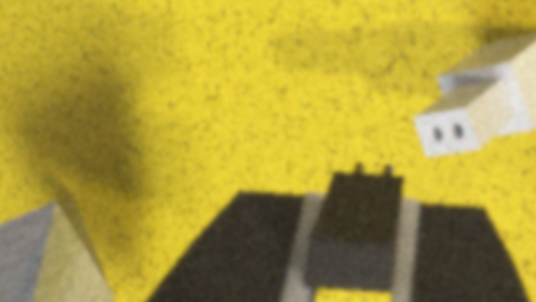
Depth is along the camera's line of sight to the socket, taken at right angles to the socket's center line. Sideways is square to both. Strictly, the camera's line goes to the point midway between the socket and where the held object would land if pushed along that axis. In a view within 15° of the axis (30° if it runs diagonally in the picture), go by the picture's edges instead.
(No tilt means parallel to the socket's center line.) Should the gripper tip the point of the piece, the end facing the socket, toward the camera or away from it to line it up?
Toward the camera
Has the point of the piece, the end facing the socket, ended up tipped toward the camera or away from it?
Away from it
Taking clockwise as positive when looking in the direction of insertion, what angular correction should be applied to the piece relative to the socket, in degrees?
-23°
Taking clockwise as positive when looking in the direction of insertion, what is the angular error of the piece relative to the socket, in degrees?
23°
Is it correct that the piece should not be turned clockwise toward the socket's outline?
Yes
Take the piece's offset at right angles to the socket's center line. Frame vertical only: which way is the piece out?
Toward the top
